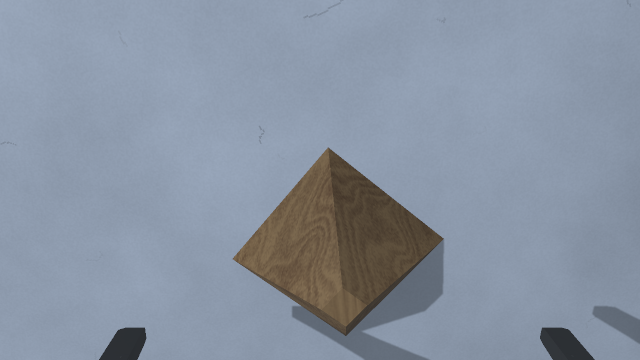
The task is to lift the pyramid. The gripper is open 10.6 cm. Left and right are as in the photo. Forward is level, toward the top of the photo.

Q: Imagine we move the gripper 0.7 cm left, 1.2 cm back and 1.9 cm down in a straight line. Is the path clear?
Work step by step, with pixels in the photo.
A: Path of the gripper's tip: (345, 332) to (318, 325)
Height above the table: 4.7 cm to 2.8 cm
Nothing is in the way.
Answer: Yes.
